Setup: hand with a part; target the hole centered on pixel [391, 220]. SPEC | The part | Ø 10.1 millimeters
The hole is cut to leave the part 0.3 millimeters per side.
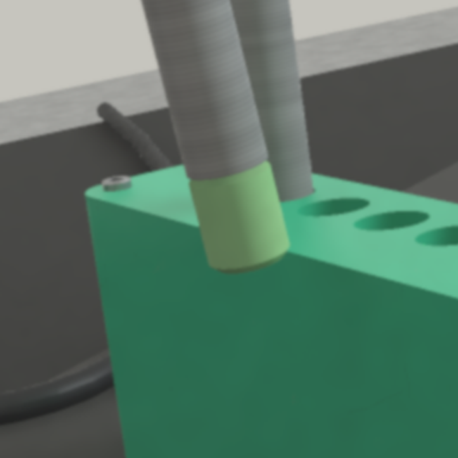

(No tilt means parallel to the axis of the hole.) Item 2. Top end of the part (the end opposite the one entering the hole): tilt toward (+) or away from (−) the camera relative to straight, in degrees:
2°
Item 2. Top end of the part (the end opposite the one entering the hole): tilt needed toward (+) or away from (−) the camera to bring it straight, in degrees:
-2°
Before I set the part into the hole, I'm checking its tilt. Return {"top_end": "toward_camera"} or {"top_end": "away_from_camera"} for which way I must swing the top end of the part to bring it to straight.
{"top_end": "away_from_camera"}
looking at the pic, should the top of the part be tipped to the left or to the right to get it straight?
right
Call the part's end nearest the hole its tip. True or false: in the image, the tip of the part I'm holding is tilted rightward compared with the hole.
True
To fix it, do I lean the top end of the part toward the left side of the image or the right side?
Right side
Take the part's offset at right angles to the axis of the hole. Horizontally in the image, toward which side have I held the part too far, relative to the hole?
The left.
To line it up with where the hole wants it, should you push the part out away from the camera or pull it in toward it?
Push out
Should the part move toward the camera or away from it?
away
